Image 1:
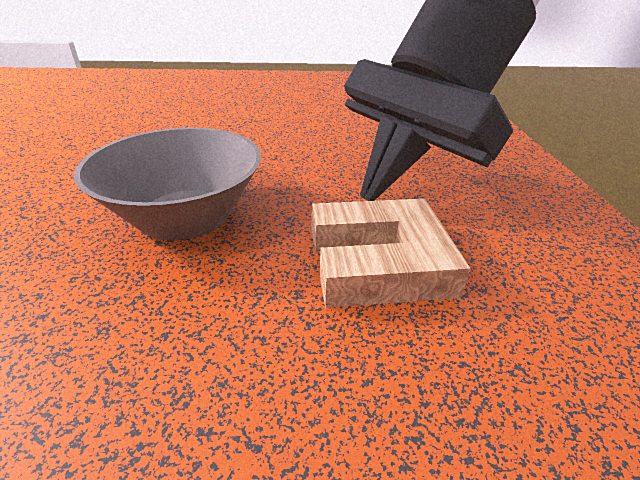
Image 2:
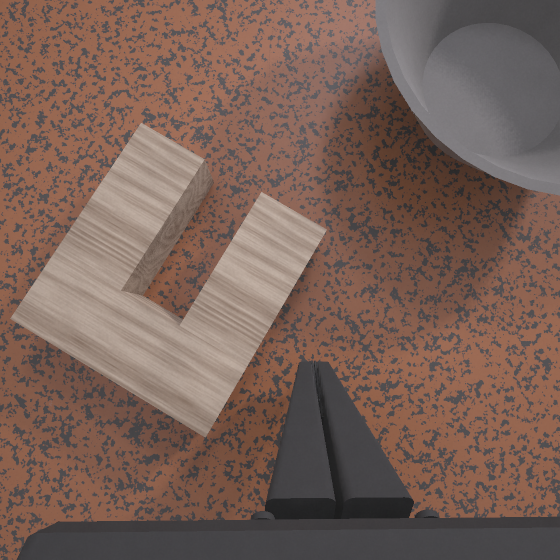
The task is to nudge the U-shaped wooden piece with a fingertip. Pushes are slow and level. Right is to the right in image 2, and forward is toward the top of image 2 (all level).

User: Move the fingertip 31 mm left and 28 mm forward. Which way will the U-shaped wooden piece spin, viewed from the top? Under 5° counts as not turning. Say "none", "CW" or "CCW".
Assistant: CCW
